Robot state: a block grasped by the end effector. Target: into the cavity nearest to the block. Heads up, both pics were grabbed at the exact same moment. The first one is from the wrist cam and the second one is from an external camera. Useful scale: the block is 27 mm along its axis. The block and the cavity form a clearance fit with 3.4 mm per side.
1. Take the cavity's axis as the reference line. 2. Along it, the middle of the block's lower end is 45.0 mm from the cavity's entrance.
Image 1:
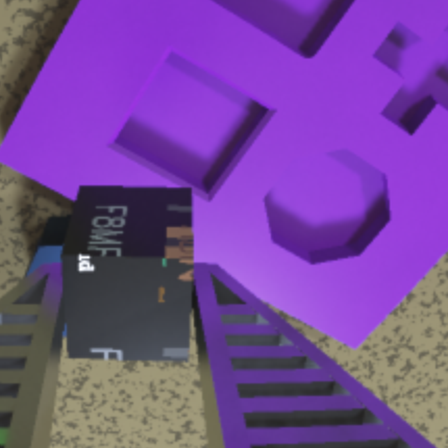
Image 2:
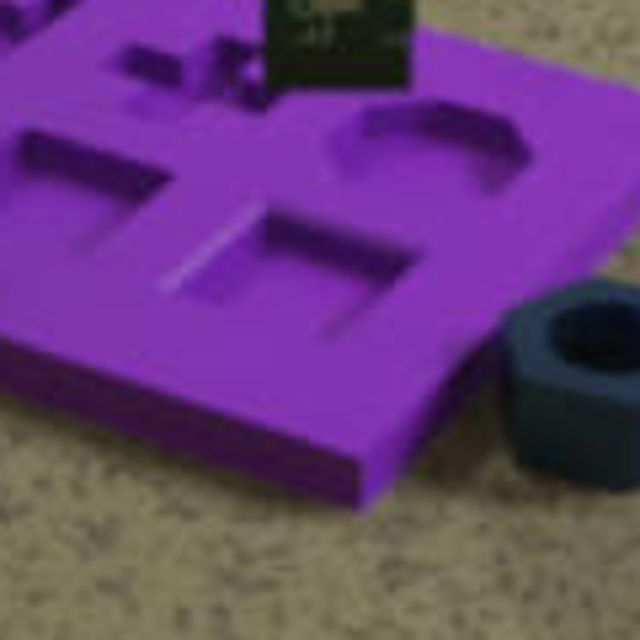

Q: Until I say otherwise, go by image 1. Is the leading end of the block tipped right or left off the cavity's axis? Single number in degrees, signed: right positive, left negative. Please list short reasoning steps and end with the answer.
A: Leading end at (135, 235)
20 mm back along its center line: (129, 289)
If it were straight, that would be at (128, 291)
The difference has a component of 0.9 px right
At about 5.43 px/mm, that's 0.9 / 5.43 = 0.2 mm
Its tail end leans asin(0.2 / 20) = 1° that way, so its leading end points left
So: -1
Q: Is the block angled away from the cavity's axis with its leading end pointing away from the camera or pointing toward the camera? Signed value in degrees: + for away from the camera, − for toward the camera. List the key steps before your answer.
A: If it were straight, the block would be seen about 32° from end-on
It's seen about 30° from end-on
Its tail end leans 32 - 30 = 2° toward the camera, so its leading end points away from the camera
So: 2
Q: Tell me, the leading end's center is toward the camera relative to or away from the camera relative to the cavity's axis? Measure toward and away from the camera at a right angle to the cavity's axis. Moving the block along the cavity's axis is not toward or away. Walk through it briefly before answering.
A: Image 1: leading end at (135, 235), cavity at (190, 127)
Image 2: leading end at (338, 57), cavity at (296, 268)
Let g be the gap along the axis, d the offset away from image 1's camera, and s the offset to the right in image 1
s ≈ -11.0 mm
In image 1 it looks 22.1 mm out along the axis: 0.39 g + 0.92 d + 0.07 s = 22.1
In image 2 it looks 32.1 mm out along the axis: 0.85 g - 0.01 d + 0.53 s = 32.1
Solving: g = 44.7 mm, d = 5.9 mm
So: Away
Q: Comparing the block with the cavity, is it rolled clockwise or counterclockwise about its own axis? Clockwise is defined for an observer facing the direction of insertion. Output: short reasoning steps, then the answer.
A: Across its leading end, its midline runs from (81, 233) to (190, 236)
Matched to the cavity, that would run from (88, 209) to (181, 259)
So it's rolled about 30° counterclockwise
So: Counterclockwise
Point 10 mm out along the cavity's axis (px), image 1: (190, 143)
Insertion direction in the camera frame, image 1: [0.07, -0.55, 0.83]
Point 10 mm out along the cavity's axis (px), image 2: (297, 215)
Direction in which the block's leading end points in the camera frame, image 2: [-0.05, 0.90, 0.44]
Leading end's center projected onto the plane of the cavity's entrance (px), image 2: (329, 307)
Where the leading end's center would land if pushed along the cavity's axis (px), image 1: (146, 144)
